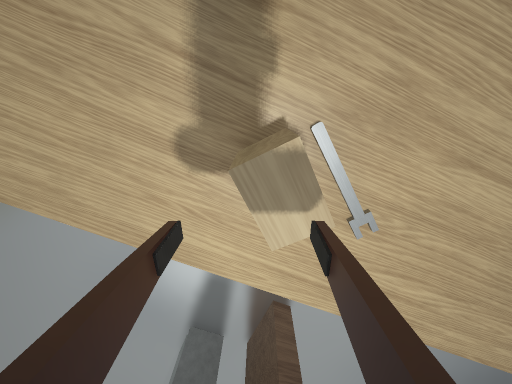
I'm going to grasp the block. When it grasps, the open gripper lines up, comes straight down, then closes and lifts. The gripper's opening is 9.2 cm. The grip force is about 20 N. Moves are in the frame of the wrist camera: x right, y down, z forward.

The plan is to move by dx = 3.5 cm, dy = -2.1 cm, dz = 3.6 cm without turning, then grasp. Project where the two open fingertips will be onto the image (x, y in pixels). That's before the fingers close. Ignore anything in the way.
(235, 198) and (339, 198)

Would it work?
Yes
